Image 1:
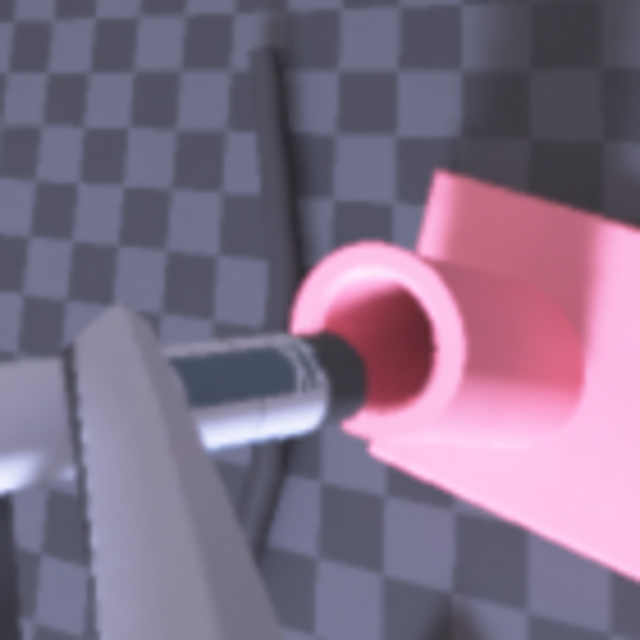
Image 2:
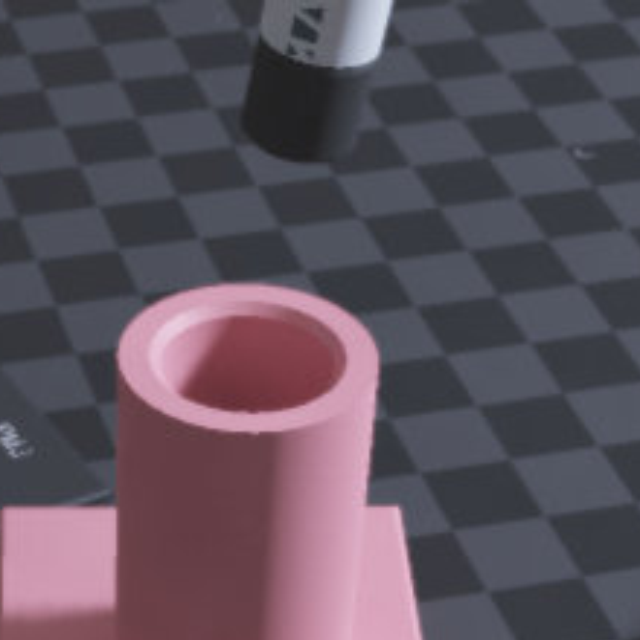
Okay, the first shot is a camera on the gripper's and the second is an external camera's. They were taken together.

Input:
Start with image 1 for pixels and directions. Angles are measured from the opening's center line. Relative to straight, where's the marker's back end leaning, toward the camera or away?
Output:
It's leaning away from the camera.
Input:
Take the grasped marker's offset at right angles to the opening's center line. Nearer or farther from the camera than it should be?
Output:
nearer
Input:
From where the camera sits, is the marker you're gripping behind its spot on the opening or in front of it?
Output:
In front
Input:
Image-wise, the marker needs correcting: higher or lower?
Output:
Higher
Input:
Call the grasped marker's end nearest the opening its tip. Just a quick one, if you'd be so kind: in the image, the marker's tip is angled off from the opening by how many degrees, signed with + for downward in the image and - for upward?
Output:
-8°
